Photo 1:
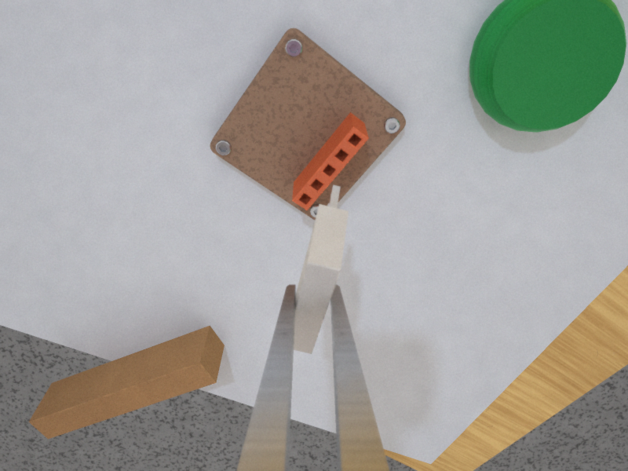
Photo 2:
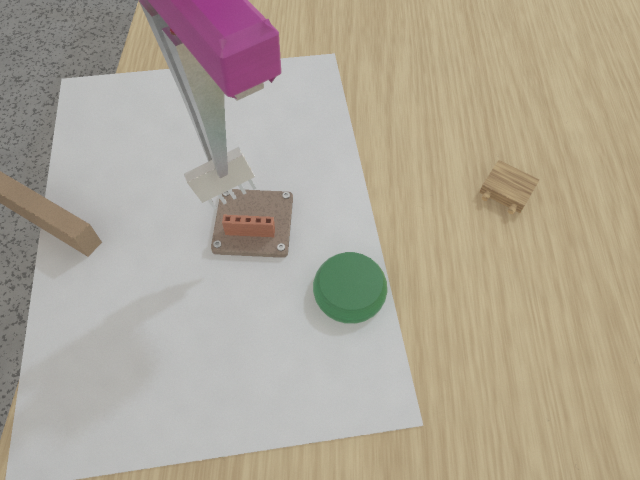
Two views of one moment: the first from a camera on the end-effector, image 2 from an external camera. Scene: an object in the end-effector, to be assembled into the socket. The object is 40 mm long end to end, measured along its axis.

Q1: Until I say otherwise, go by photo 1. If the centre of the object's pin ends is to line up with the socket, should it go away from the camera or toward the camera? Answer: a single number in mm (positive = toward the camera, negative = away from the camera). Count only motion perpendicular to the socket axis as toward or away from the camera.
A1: 5.8
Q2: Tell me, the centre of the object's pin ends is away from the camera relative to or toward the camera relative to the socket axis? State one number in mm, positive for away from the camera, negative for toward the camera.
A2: 5.8
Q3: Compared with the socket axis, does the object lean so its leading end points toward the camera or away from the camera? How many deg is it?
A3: Toward, 11 degrees
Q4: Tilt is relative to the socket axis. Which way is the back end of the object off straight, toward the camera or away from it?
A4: Away from the camera, by 11°.
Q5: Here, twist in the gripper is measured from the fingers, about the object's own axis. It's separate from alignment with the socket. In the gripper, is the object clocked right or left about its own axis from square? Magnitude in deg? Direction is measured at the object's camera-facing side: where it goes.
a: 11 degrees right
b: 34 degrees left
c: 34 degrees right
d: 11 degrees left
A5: a
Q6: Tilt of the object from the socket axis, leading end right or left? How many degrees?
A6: Right, 9 degrees
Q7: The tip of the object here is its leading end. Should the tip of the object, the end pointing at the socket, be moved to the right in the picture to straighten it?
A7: No
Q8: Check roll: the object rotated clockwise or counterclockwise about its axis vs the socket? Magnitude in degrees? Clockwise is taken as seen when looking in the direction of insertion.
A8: Counterclockwise, 26 degrees
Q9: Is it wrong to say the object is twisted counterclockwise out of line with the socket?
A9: No
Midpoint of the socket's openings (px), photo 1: (329, 171)
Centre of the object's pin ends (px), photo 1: (325, 223)
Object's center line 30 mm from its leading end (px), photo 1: (314, 288)
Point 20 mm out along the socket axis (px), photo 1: (330, 193)
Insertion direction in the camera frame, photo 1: [0.00, -0.51, 0.86]
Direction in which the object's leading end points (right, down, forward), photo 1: [0.14, -0.67, 0.73]
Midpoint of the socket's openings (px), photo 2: (247, 219)
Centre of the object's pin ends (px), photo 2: (234, 197)
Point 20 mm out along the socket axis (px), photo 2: (245, 205)
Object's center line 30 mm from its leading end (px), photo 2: (218, 172)
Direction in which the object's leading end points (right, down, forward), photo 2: [0.23, 0.49, 0.84]
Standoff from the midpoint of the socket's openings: 32.0 mm
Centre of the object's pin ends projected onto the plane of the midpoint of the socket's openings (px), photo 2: (240, 221)
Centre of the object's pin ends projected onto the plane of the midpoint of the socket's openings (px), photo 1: (324, 184)
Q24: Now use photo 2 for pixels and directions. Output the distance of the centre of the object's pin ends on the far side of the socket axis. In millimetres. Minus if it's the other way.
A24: -0.3
